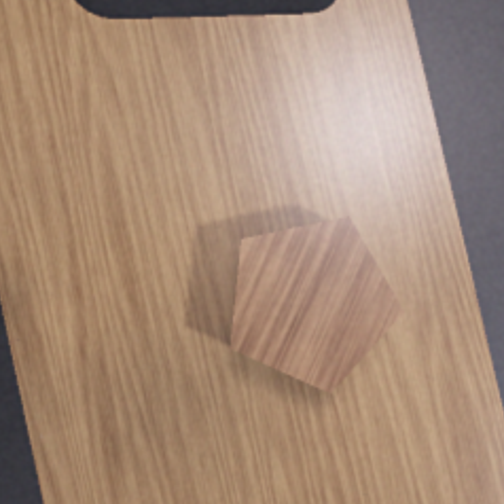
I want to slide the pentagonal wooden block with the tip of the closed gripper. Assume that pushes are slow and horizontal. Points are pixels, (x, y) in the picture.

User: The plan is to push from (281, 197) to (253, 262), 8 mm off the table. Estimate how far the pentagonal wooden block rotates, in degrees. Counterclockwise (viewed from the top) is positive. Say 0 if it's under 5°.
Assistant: 26
